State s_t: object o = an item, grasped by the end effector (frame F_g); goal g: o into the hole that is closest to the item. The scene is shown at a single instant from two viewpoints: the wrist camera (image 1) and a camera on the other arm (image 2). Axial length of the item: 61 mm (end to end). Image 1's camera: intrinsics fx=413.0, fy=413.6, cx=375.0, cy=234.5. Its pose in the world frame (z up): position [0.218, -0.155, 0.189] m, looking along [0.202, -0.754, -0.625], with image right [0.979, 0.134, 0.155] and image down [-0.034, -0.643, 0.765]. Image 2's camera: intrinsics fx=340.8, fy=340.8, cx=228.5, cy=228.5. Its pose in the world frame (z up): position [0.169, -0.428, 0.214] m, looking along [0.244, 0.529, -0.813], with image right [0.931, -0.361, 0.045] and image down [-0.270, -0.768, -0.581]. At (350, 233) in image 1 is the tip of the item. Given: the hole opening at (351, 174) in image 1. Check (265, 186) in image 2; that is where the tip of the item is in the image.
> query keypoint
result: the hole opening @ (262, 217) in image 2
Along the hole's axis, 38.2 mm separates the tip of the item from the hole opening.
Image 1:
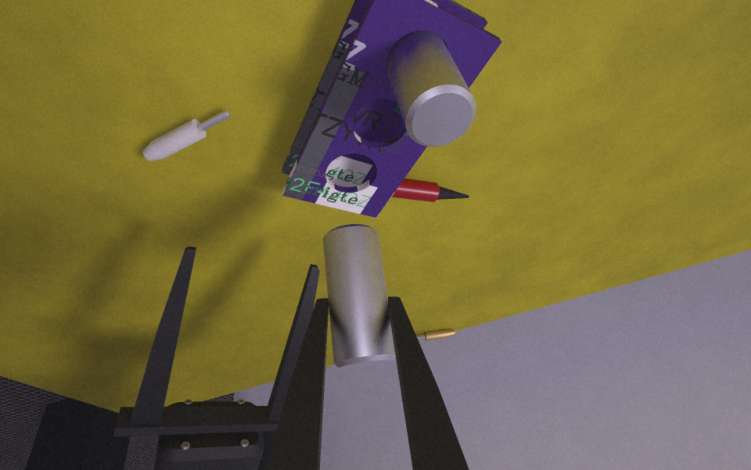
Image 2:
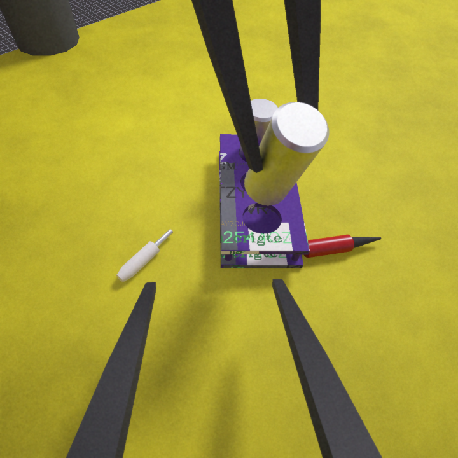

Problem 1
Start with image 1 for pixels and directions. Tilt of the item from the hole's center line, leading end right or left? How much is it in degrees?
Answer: Right, 2°
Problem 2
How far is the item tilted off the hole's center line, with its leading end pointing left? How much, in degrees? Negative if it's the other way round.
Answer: -2
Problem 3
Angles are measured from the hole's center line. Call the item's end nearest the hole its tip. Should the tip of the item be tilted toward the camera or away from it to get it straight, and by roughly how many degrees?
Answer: Away from the camera, 17°
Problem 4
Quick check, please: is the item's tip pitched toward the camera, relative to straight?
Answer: Yes
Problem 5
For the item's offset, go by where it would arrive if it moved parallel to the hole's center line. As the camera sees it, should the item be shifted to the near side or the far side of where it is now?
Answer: the near side
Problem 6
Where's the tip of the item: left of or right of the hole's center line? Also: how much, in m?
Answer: Left, 0.0057 m
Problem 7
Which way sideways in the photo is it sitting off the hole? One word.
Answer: left
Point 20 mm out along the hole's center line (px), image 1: (356, 200)
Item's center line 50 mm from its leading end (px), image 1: (362, 338)
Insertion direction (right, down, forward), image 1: [-0.16, -0.77, 0.62]
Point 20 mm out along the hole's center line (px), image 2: (265, 199)
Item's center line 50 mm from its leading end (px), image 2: (293, 138)
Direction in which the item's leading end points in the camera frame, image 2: [-0.17, 0.34, 0.93]
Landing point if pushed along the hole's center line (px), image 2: (258, 224)
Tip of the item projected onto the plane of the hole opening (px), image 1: (341, 179)
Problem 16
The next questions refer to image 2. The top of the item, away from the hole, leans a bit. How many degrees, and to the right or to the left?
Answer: 10° to the right
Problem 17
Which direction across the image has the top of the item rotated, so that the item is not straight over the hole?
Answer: Right
